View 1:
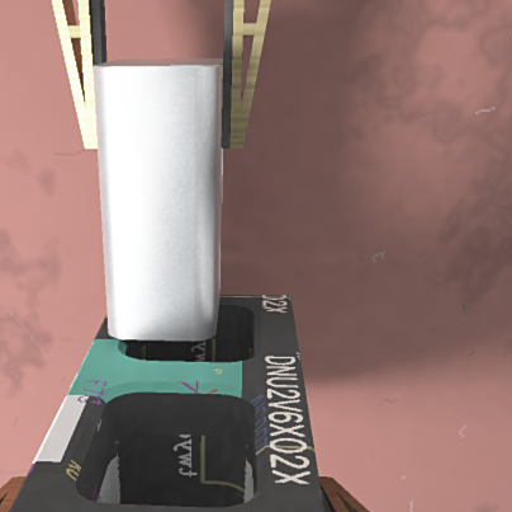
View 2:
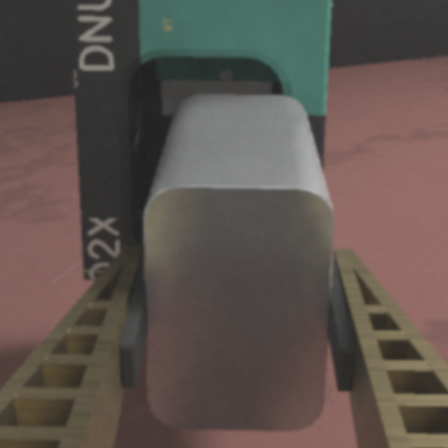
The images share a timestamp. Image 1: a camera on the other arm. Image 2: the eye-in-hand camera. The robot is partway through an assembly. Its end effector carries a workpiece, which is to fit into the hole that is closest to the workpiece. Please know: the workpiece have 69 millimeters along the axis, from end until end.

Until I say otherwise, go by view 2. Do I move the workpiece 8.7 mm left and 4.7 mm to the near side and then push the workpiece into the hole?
Yes. It's already straight, so go ahead.

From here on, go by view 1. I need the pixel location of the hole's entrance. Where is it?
(193, 325)

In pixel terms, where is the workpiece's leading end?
(167, 313)

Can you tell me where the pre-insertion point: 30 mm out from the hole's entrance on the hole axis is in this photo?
(193, 224)

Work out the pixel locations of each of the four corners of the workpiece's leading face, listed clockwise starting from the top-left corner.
(128, 289), (220, 291), (215, 342), (104, 339)

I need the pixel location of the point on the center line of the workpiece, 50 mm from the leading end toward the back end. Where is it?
(164, 139)

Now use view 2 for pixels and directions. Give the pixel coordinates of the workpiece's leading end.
(239, 188)

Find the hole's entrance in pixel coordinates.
(205, 165)

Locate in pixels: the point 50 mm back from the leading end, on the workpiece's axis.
(238, 271)

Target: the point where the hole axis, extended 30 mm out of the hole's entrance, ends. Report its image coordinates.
(199, 206)

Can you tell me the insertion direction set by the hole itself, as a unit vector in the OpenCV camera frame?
[0.02, -0.34, 0.94]

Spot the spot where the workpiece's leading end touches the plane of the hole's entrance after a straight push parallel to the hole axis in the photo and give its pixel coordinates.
(239, 186)

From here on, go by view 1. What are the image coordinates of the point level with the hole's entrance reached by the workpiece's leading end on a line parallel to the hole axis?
(167, 319)
